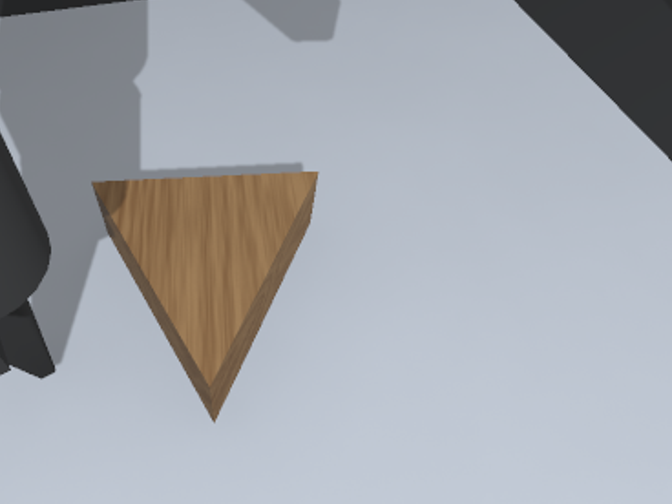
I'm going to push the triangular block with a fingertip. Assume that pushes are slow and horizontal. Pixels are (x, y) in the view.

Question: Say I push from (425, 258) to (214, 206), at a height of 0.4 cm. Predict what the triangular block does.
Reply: It slides, and turns counterclockwise by about 50° (seen from above).

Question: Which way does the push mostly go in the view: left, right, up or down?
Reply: left
